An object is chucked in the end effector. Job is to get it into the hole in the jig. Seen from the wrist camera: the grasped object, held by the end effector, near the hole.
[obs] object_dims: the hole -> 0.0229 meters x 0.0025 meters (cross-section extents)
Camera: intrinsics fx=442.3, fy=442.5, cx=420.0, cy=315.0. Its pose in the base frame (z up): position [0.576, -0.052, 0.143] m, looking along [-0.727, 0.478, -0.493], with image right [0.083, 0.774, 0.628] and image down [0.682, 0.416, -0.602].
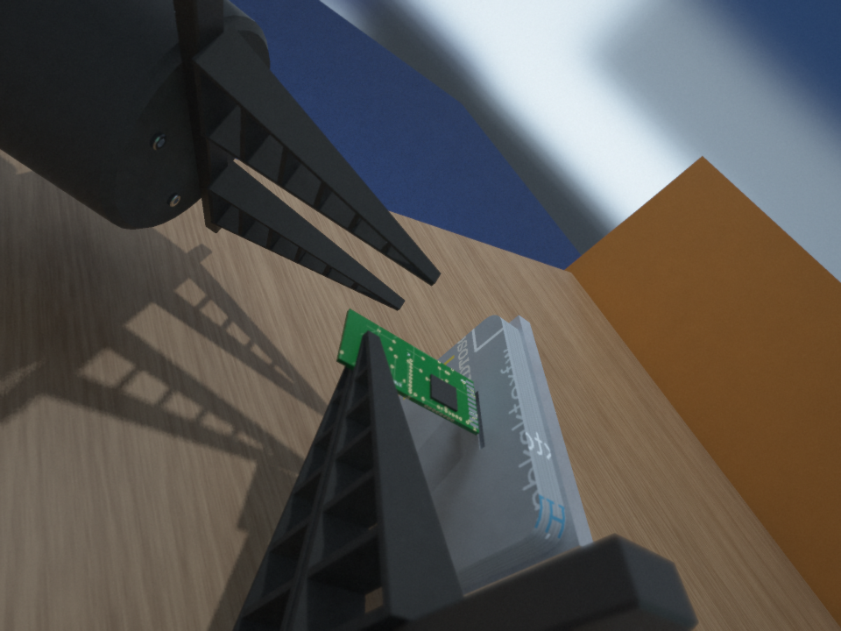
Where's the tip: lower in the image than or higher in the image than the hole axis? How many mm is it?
2.7 mm higher

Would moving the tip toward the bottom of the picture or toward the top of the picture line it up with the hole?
down

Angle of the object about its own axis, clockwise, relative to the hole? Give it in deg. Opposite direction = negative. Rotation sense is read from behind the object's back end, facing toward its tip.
0.0

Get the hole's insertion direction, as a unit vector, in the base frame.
[0.11, 0.99, 0.00]

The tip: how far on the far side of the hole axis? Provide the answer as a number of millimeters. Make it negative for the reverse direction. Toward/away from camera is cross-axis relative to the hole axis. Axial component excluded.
3.0

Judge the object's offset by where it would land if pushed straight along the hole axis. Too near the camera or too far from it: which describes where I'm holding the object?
Too far from it.

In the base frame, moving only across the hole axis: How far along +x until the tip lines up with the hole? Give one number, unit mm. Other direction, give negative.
4.0

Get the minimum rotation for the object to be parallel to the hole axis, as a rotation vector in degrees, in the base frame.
[0, 0, 0]

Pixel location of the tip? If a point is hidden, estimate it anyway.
(475, 407)

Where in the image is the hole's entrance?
(478, 418)

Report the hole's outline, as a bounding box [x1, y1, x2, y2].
[473, 390, 485, 450]

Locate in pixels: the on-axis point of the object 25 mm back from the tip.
(417, 374)

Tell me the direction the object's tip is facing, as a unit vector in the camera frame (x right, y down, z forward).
[0.78, 0.49, 0.39]

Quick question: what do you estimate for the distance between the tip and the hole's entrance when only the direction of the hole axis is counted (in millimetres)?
1.3

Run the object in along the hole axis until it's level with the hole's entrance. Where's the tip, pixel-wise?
(477, 408)

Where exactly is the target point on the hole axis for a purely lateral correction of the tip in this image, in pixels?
(475, 417)

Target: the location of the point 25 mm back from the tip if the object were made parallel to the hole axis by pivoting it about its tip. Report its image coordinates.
(417, 374)
